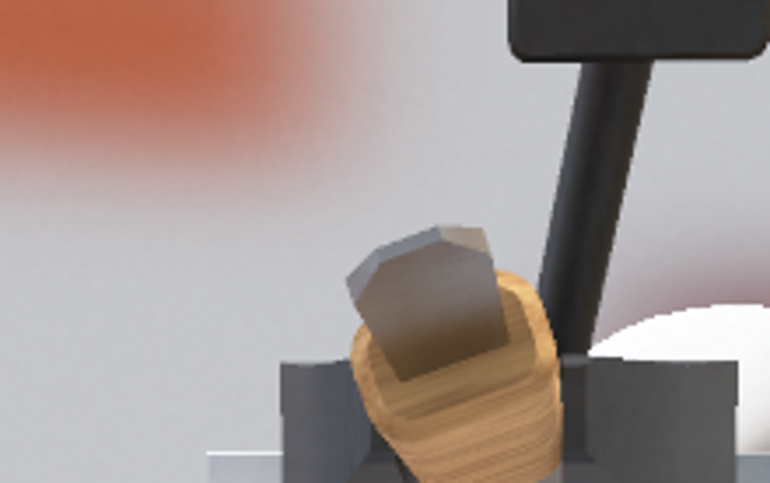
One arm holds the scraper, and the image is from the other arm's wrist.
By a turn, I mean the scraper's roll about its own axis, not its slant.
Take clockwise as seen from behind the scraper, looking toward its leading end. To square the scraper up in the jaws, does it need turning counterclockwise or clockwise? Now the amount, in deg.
19.4° counterclockwise
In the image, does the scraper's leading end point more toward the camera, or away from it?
toward
